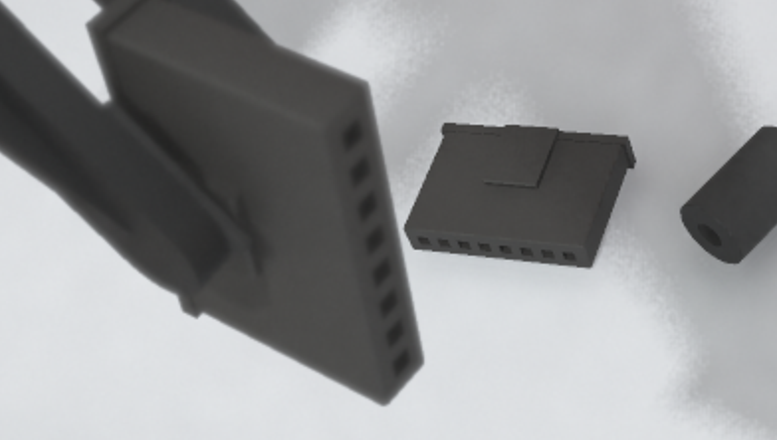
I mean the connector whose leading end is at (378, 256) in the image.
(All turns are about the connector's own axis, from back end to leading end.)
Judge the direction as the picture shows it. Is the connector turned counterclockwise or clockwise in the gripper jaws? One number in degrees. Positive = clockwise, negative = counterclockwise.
6
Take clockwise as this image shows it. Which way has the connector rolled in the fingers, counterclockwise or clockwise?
Clockwise
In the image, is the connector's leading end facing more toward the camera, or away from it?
Toward
